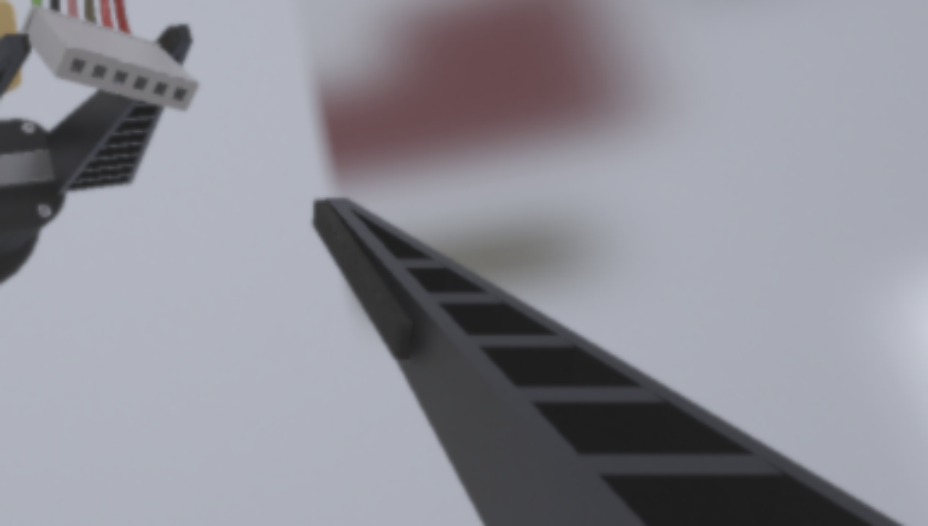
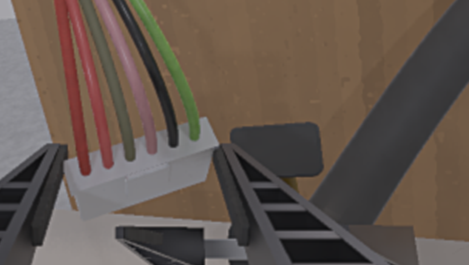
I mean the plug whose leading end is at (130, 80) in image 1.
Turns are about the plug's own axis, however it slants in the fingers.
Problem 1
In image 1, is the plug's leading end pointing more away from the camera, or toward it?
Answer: toward
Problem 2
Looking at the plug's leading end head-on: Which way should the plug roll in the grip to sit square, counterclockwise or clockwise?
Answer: counterclockwise
